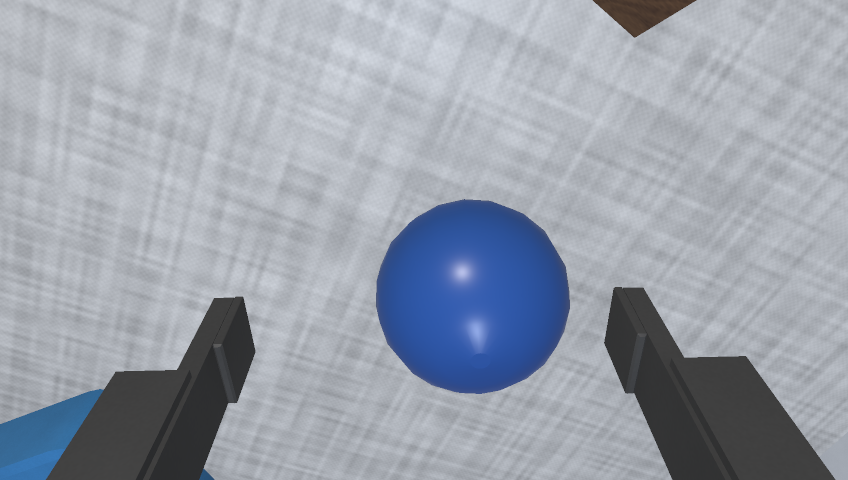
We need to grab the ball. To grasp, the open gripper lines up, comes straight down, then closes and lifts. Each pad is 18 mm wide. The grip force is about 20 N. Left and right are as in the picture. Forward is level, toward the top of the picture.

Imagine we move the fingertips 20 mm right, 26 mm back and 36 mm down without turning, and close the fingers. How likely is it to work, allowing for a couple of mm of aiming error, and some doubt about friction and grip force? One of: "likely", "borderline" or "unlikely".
likely

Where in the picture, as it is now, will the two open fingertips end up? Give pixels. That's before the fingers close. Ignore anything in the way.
(351, 317) and (626, 310)

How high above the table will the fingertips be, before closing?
36 mm

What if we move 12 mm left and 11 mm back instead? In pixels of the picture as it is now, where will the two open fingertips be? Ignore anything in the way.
(211, 356) and (556, 348)

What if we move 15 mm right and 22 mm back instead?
(319, 386) and (652, 378)

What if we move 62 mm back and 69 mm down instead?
(315, 338) and (535, 332)

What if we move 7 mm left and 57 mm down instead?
(270, 218) and (538, 211)

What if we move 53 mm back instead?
(277, 465) and (579, 458)

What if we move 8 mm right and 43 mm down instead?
(308, 237) and (592, 230)

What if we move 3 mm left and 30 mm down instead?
(263, 260) and (567, 253)

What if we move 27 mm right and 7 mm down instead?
(361, 305) and (703, 297)
